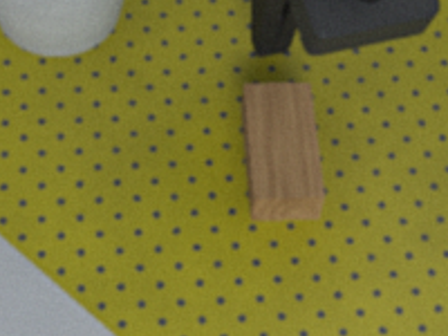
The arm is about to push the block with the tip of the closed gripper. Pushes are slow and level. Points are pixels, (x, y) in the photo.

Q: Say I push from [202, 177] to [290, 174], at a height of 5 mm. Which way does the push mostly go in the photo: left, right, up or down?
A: right

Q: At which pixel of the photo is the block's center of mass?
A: [281, 150]

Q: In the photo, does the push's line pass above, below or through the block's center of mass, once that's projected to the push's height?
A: Below it

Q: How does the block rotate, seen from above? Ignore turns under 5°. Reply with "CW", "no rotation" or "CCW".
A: CCW
